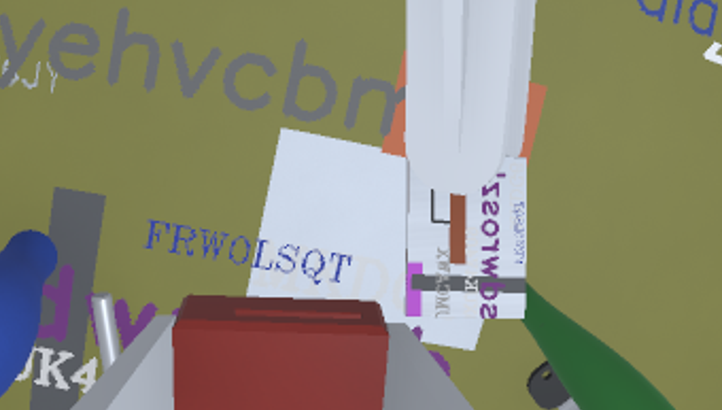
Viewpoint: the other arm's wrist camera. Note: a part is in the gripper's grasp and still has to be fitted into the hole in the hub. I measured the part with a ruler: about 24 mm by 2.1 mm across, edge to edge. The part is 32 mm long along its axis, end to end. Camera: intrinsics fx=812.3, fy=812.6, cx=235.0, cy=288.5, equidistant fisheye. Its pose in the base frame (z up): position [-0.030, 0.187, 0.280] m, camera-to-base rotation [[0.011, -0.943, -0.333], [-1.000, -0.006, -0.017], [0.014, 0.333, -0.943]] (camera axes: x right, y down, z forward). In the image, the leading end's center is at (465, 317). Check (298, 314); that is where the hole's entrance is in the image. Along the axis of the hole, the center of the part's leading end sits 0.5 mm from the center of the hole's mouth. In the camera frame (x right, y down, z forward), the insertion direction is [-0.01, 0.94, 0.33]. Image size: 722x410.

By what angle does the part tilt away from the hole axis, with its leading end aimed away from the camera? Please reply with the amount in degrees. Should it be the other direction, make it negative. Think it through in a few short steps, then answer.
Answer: If it were straight, the part would be seen about 70° from end-on
It's seen about 88° from end-on
Its rear end leans 88 - 70 = 18° away from the camera, so its leading end points towards the camera
Final answer: -18
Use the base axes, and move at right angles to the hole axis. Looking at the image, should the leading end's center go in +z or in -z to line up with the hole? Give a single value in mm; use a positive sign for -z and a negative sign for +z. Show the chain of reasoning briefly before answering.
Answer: Move right ≈ -32.6 mm, along [0.00, -0.98, 0.21]
Move away from the camera ≈ -3.8 mm, along [0.00, -0.21, -0.98]
z: -32.6 × 0.21 + -3.8 × -0.98 = -3.1 mm
Final answer: 3.1
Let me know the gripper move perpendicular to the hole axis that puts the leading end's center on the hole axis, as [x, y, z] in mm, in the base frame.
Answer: [0.0, 32.7, -3.2]
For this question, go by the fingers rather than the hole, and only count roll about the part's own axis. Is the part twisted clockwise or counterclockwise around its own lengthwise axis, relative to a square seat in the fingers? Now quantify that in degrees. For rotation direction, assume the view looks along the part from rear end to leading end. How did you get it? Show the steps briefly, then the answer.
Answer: Across its leading end, its midline runs from (405, 316) to (523, 318)
Square in the fingers, that would run from (408, 315) to (524, 319)
So it's rolled about 29° counterclockwise
Final answer: counterclockwise, 29°
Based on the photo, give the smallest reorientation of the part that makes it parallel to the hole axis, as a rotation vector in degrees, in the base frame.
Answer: [0, -19, 1]
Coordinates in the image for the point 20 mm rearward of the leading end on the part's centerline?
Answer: (467, 215)
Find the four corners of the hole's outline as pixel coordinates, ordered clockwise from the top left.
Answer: (235, 309), (361, 313), (362, 318), (234, 314)
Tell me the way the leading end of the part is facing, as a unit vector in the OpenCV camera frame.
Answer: [-0.03, 1.00, 0.00]
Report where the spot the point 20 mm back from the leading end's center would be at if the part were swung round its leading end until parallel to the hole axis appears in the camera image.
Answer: (475, 218)
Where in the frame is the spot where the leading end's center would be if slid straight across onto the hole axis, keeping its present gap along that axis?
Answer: (298, 311)
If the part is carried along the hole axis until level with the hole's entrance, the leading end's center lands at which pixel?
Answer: (464, 320)
